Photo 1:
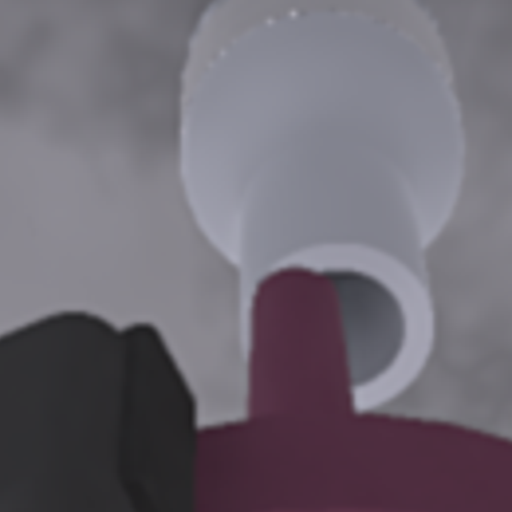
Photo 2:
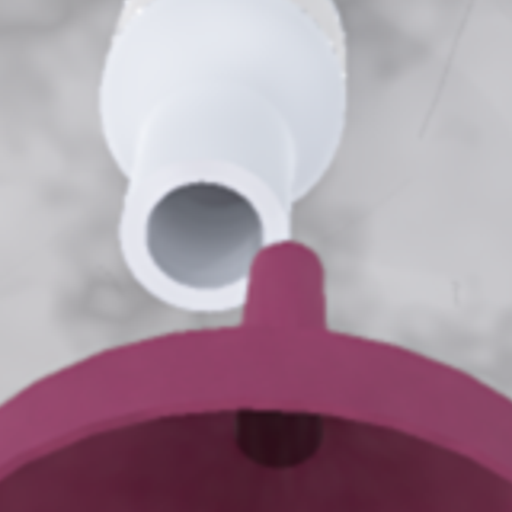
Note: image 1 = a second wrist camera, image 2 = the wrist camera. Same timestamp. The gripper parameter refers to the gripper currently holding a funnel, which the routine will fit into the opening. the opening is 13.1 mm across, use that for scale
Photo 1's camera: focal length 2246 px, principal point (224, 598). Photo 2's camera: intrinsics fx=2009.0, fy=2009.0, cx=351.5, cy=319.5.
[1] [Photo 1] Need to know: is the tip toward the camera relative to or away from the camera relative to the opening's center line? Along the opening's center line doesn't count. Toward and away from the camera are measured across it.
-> toward
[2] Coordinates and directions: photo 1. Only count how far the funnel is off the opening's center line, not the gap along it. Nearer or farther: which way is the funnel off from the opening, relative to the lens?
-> Nearer
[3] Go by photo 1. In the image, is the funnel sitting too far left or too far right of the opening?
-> Left
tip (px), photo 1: (295, 305)
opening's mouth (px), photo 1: (336, 330)
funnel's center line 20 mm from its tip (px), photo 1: (301, 423)
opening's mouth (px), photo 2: (204, 236)
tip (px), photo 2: (286, 274)
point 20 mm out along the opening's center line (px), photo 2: (192, 321)
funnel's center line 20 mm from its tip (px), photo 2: (281, 367)
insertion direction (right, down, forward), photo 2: [0.00, -0.46, 0.89]
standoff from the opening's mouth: 10.1 mm
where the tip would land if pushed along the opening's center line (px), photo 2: (289, 233)
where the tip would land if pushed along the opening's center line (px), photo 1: (292, 253)
